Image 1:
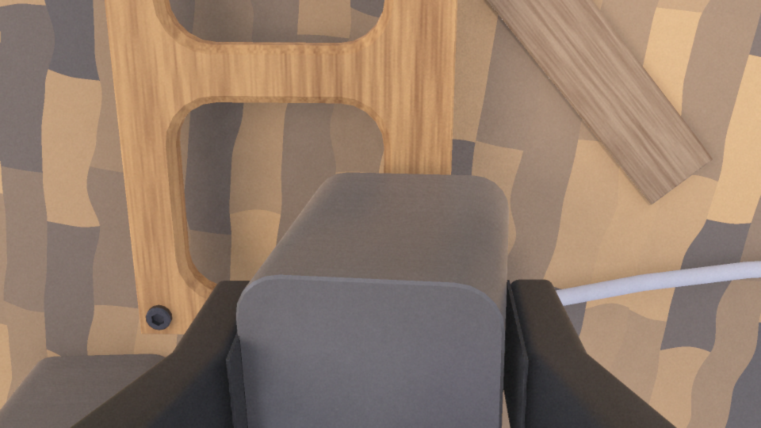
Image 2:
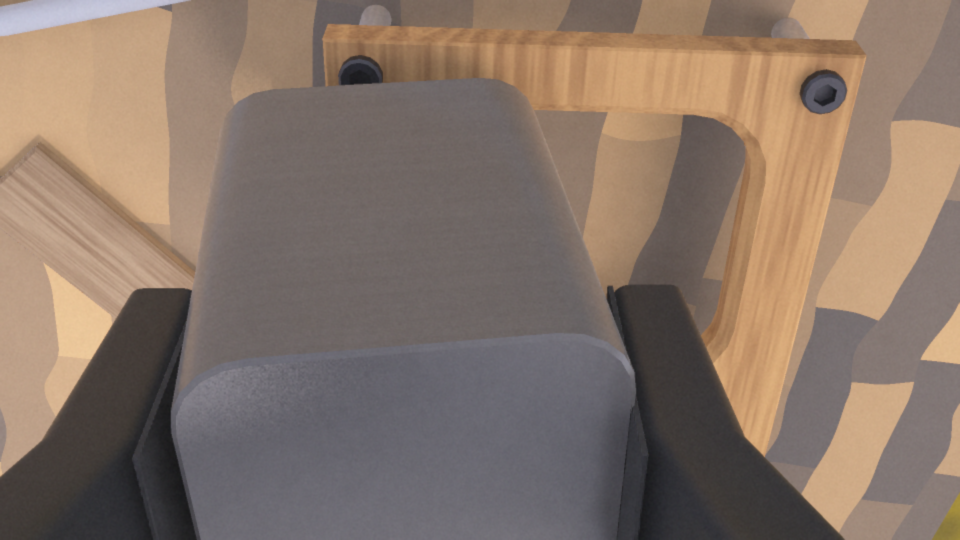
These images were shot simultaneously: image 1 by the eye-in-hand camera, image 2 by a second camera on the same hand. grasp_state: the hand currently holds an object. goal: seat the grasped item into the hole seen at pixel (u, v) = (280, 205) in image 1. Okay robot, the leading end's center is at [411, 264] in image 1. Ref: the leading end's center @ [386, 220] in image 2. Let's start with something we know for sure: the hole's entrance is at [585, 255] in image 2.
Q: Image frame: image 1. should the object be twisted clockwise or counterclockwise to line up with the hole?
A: clockwise
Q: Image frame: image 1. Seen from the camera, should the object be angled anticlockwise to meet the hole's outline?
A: No
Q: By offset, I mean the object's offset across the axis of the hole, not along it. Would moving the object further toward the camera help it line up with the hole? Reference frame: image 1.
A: Yes
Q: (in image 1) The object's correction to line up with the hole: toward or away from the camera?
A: Toward
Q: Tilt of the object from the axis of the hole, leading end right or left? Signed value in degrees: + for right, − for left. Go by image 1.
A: 8
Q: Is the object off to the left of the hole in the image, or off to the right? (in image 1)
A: It's off to the right.
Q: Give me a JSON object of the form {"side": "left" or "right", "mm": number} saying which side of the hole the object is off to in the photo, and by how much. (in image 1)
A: {"side": "right", "mm": 33}
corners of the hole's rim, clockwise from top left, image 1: [170, 103], [384, 105], [382, 299], [186, 296]
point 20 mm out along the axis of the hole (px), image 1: [269, 236]
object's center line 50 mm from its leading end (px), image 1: [377, 372]
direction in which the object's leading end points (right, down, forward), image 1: [0.16, -0.34, 0.93]
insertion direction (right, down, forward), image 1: [0.02, -0.35, 0.94]
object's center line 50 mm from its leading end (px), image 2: [408, 453]
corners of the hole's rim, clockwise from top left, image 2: [433, 112], [764, 122], [713, 376], [433, 367]
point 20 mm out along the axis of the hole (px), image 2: [594, 329]
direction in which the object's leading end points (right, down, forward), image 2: [-0.13, -0.57, 0.81]
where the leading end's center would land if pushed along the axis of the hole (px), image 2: [391, 190]
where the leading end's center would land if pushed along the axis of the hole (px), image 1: [410, 249]
